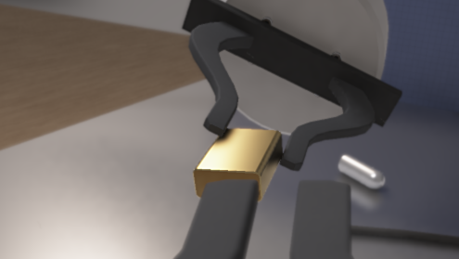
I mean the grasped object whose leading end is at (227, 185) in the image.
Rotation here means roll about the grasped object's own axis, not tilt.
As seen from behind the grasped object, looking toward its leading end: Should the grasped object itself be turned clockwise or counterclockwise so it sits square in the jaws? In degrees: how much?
counterclockwise, 26 degrees
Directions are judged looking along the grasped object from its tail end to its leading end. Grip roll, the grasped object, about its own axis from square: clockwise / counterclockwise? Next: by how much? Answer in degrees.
clockwise, 26 degrees
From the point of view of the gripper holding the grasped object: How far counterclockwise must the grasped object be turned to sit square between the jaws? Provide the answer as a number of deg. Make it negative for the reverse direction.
26
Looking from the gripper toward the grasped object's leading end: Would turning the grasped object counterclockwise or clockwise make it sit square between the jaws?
counterclockwise
